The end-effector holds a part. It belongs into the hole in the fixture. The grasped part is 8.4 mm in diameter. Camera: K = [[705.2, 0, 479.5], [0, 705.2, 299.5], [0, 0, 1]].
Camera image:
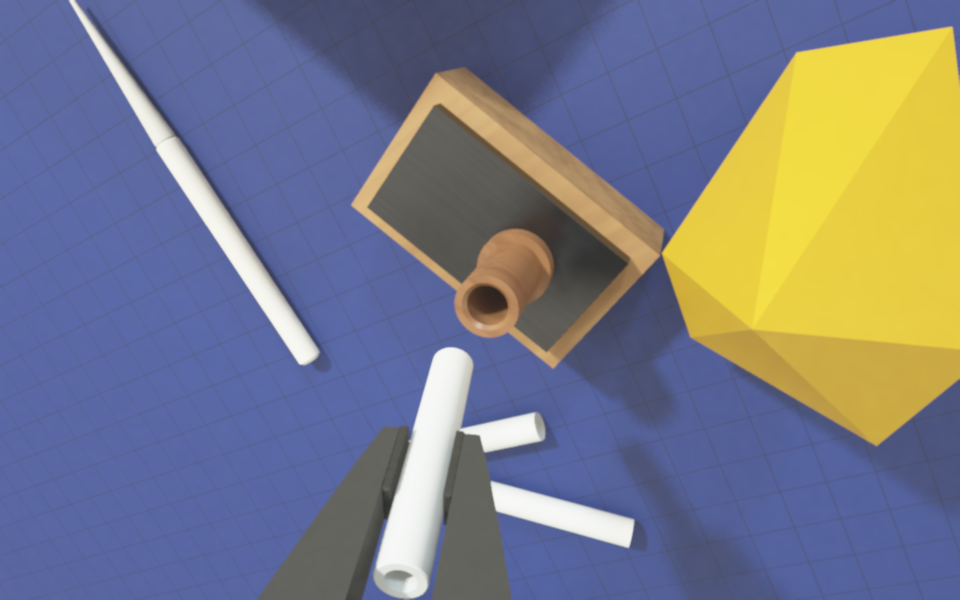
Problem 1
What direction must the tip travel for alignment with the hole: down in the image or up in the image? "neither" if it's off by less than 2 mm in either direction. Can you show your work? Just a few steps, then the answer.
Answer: Tip at (453, 364), hole at (486, 306)
Gap along the axis ≈ 3.3 mm
Pushed straight in, it lands at (457, 357)
Its miss has a component of 53.9 px down in the image
Scale that way ≈ 4.4 px/mm
Offset = 53.9 / 4.4 = 12.2 mm
Answer: up

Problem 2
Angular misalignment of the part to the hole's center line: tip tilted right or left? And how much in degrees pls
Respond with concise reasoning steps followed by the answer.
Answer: Tip at (453, 364)
50 mm back along its center line: (403, 569)
If it were straight, that would be at (345, 516)
The difference has a component of 52.0 px right
At about 6.46 px/mm, that's 52.0 / 6.46 = 8.0 mm
Its tail end leans asin(8.0 / 50) = 9° that way, so its tip points left
Answer: 9° left

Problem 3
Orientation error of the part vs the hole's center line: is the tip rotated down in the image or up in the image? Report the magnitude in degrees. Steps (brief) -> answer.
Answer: Tip at (453, 364)
50 mm back along its center line: (403, 569)
If it were straight, that would be at (345, 516)
The difference has a component of 48.7 px down in the image
At about 5.5 px/mm, that's 48.7 / 5.5 = 8.9 mm
Its tail end leans asin(8.9 / 50) = 10° that way, so its tip points up in the image
Answer: 10° up

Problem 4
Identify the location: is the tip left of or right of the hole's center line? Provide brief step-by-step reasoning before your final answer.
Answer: Tip at (453, 364), hole at (486, 306)
Gap along the axis ≈ 3.3 mm
Pushed straight in, it lands at (457, 357)
Its miss has a component of 28.9 px left
Scale that way ≈ 4.66 px/mm
Offset = 28.9 / 4.66 = 6.2 mm
Answer: left
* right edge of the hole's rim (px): (507, 309)
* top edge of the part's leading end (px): (452, 348)
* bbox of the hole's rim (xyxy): [465, 286, 507, 326]
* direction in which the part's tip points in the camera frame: [0.11, -0.53, 0.84]
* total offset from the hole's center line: 13.7 mm
